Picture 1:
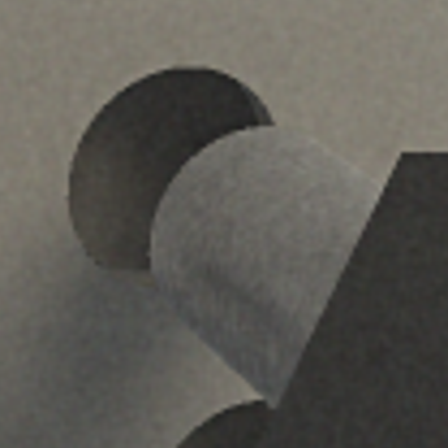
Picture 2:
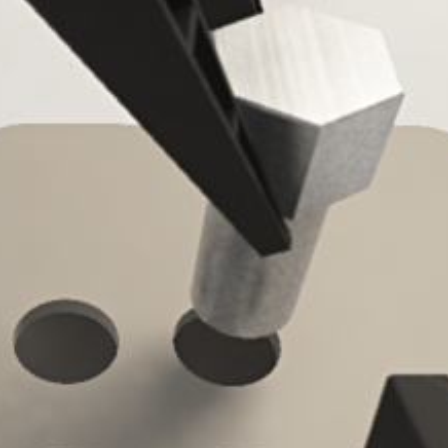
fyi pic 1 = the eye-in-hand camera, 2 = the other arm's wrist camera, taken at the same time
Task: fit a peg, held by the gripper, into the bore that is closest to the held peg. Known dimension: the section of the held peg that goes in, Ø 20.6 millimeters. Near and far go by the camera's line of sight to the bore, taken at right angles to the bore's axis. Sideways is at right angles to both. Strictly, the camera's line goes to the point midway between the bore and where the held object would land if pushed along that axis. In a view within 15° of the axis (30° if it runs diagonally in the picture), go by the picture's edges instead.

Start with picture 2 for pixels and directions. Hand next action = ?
It's lined up and straight, so push it straight in.

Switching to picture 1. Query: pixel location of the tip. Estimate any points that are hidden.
[243, 226]

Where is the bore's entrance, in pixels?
[177, 179]

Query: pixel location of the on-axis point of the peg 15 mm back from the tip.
[319, 287]

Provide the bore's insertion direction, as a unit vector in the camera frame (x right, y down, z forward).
[-0.51, -0.38, 0.77]

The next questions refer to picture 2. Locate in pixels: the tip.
[240, 303]

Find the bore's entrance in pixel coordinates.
[226, 342]

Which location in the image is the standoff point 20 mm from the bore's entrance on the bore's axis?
[242, 280]

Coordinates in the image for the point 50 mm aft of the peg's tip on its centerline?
[294, 98]

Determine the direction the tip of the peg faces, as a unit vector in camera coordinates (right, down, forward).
[0.02, 0.60, 0.80]

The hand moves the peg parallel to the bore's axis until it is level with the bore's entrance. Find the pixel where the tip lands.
[230, 342]

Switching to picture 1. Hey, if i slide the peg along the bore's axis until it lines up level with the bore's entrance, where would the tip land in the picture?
[184, 178]
